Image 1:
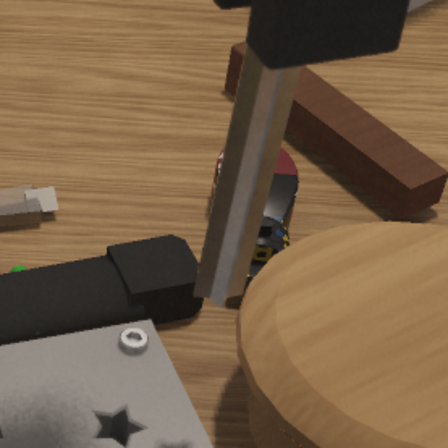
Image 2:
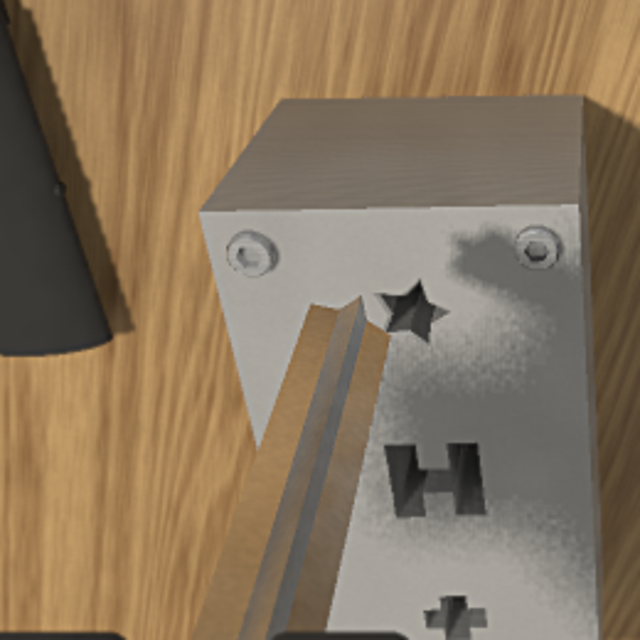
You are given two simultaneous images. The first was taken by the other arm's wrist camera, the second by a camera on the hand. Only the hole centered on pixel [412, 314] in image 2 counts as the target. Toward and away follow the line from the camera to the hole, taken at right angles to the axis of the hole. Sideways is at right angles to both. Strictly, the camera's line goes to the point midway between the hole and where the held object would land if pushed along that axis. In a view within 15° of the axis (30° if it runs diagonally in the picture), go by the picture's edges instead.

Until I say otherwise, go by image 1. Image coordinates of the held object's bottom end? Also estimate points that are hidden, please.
[215, 291]

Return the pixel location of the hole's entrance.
[117, 425]

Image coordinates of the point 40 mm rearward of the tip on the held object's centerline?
[260, 101]

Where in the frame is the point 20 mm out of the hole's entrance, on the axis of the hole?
[127, 350]

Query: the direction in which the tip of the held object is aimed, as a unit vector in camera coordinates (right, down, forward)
[-0.02, 0.68, 0.73]

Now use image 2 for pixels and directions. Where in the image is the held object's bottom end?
[347, 328]

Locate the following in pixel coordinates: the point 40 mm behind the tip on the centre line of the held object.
[270, 593]

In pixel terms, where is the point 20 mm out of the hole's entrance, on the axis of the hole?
[389, 396]

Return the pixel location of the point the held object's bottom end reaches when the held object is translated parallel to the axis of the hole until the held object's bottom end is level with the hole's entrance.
[392, 209]

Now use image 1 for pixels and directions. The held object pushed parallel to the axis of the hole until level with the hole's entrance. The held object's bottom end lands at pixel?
[193, 408]

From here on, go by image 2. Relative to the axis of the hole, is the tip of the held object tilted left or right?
Left

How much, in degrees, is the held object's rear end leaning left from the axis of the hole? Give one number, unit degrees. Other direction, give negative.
-2

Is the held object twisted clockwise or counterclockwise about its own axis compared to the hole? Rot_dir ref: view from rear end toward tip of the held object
Clockwise

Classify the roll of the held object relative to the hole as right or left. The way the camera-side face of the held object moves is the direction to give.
Right

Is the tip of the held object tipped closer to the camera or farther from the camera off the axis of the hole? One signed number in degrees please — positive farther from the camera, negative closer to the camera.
1

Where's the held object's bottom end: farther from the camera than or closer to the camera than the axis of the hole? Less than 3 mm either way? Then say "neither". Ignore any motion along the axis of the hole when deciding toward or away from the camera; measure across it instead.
Closer

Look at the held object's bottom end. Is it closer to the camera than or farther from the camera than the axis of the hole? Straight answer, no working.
Closer
